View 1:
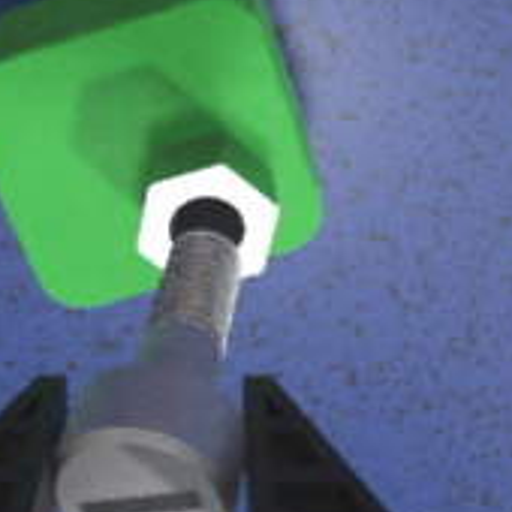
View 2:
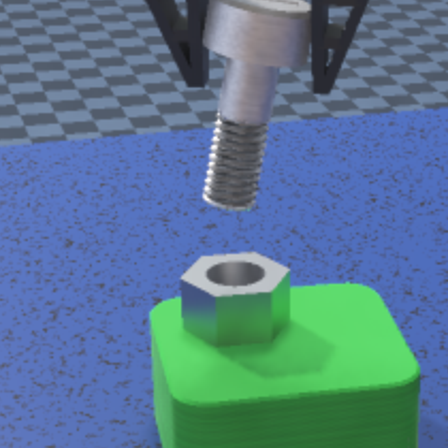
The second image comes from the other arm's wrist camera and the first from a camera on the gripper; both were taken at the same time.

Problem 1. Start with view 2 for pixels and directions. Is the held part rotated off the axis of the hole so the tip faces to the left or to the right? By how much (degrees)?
left, 10°

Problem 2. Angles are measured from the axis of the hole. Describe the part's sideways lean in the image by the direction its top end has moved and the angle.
Right, 10°

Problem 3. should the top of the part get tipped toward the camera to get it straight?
yes

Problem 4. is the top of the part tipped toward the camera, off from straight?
no

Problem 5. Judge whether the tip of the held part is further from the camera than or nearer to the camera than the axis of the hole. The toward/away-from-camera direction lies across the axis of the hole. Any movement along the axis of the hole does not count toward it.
nearer

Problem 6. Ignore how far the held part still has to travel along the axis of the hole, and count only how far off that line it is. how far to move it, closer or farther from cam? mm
farther, 6.4 mm
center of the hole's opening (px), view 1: [207, 229]
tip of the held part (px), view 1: [206, 259]
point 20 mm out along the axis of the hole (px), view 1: [206, 312]
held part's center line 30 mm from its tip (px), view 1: [157, 438]
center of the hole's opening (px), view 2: [235, 273]
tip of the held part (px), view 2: [228, 202]
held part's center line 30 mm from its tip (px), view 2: [256, 45]
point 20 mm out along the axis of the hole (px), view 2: [233, 177]
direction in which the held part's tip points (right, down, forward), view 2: [-0.22, 0.92, 0.34]
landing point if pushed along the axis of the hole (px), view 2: [230, 287]
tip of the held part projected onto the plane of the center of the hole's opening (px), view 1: [206, 190]
